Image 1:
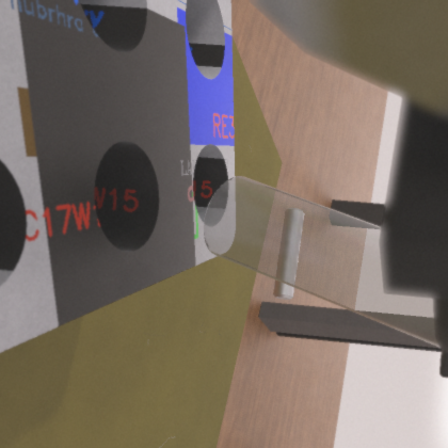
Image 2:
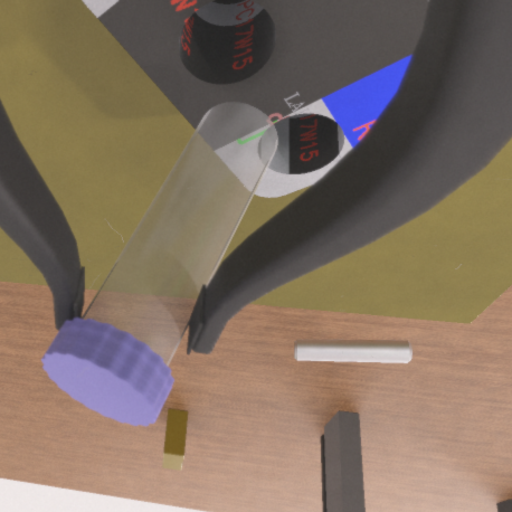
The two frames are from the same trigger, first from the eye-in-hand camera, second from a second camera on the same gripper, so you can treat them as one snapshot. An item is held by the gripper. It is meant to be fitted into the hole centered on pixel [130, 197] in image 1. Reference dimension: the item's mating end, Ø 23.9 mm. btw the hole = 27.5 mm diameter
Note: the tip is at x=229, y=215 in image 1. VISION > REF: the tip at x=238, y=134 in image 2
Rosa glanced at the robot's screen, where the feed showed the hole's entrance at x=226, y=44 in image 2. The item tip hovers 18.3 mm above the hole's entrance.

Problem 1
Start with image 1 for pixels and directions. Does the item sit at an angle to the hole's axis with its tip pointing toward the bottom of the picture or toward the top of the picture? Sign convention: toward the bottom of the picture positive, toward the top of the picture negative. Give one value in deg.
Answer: -15
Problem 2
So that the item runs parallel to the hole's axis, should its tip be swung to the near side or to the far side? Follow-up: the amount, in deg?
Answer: near side, 11 deg
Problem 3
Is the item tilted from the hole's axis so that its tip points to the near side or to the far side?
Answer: far side
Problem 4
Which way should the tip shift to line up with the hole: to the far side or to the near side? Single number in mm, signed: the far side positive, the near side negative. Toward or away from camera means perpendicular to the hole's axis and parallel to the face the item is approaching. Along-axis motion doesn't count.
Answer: -18.0
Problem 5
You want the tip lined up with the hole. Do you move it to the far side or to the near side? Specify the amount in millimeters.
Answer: near side, 18.0 mm
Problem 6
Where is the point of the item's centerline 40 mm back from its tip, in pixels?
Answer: x=353, y=264
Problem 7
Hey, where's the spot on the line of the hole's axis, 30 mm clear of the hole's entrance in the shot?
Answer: x=245, y=207
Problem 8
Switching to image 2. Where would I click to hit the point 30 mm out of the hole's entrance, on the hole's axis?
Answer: x=220, y=116
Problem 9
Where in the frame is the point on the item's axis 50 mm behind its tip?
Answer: x=171, y=255
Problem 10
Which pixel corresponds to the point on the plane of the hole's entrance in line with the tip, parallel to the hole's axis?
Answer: x=241, y=93
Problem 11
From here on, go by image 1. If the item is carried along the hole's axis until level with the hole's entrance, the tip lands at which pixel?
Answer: x=167, y=210
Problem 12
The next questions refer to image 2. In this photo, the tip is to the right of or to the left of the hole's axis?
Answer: right
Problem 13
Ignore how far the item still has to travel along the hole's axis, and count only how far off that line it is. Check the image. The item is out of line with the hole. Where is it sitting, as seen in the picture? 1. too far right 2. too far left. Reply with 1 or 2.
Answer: 1
